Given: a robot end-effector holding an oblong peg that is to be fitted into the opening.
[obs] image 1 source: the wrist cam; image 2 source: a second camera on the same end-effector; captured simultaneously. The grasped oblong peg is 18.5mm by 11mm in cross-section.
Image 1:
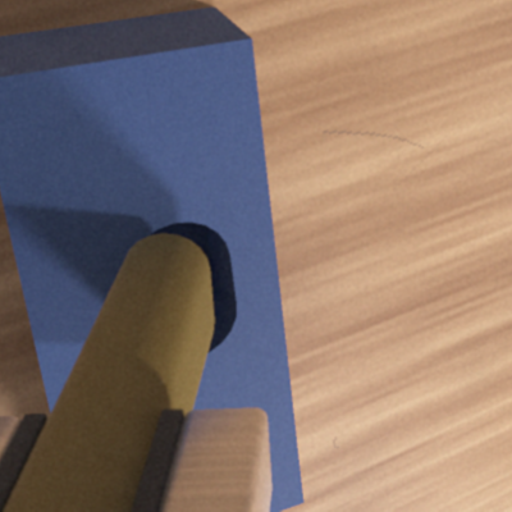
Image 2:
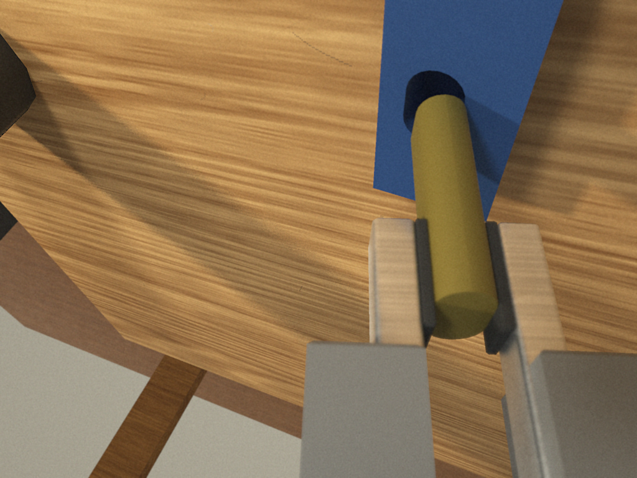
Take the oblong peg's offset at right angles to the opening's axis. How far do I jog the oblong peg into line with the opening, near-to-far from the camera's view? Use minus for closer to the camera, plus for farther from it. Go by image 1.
+2 mm

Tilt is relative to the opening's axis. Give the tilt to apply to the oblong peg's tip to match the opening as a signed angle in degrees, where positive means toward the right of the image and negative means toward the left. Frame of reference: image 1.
-21°

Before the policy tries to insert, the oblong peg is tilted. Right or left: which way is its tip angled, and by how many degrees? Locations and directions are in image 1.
Right, 21 degrees

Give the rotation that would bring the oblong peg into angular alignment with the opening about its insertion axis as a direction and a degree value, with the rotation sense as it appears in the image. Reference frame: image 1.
anticlockwise 3 deg

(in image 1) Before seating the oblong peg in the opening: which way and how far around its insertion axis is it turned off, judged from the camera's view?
clockwise 3°

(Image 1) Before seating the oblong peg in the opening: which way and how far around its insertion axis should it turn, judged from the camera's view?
counterclockwise 3°

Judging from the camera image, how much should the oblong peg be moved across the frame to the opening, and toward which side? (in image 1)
2 mm toward the right

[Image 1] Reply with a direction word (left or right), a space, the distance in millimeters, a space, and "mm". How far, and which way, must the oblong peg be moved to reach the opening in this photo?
right 2 mm

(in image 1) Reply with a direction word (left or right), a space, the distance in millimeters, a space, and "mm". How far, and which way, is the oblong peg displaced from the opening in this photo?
left 2 mm
